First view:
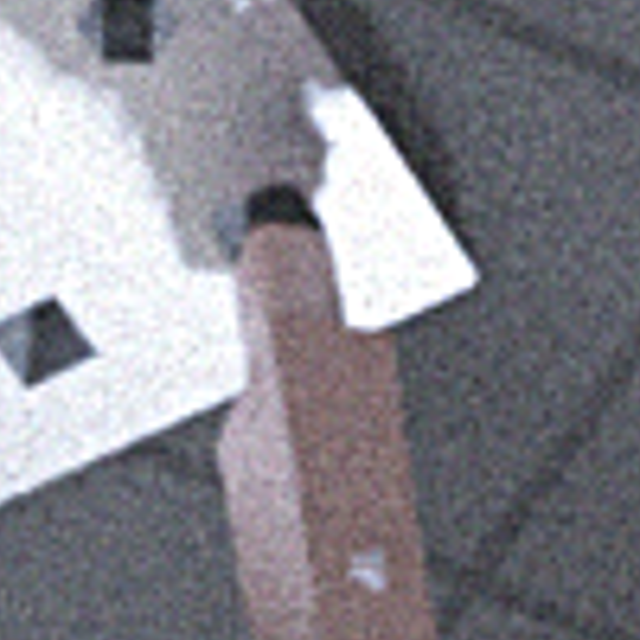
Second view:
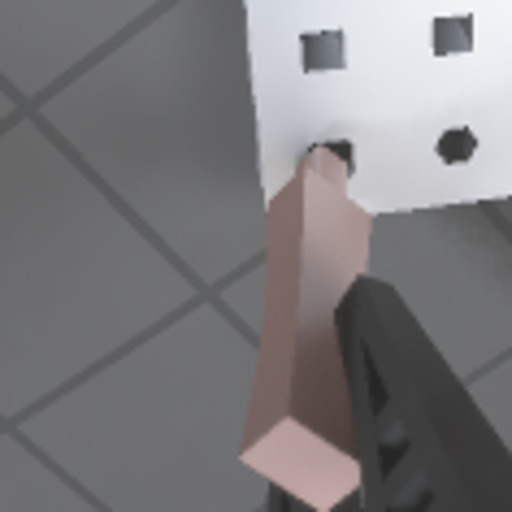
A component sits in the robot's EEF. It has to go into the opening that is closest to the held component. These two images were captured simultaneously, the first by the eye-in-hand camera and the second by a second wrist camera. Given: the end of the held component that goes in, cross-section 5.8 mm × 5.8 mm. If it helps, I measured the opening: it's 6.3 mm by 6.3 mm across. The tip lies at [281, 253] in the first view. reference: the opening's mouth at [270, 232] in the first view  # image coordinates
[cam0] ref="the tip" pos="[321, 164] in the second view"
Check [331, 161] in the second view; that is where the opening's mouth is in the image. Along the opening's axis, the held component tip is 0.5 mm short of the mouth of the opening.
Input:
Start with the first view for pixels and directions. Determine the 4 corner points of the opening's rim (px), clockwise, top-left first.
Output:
[203, 217], [289, 176], [337, 247], [251, 287]

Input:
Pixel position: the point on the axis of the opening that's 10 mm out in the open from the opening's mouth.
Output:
[277, 329]

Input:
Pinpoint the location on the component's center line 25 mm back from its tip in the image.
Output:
[329, 554]

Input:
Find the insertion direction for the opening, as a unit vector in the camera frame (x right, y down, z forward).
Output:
[0.04, -0.42, 0.91]

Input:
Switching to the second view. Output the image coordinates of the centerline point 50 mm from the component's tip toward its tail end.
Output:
[310, 384]

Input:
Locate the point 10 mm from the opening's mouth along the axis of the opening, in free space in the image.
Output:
[340, 197]

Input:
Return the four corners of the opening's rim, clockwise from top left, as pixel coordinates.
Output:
[307, 144], [352, 139], [354, 178], [310, 183]

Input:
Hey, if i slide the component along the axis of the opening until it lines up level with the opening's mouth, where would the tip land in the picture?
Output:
[321, 162]

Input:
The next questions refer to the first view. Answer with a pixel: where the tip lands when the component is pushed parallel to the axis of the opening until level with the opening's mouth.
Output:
[281, 248]

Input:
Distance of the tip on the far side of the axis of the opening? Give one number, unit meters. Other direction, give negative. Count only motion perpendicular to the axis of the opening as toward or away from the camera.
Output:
0.0013

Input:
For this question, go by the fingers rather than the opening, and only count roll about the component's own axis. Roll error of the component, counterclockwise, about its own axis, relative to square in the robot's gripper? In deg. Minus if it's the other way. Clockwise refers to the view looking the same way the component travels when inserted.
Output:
-12

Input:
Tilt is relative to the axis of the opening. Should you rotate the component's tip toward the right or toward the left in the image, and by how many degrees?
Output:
Toward the right, 3°

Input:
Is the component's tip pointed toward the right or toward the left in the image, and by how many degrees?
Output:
Toward the left, 3°

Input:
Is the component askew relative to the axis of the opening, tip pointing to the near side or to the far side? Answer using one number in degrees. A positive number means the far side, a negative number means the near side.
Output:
-7

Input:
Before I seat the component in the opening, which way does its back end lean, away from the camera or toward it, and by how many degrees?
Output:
Away from the camera, by 7 degrees.
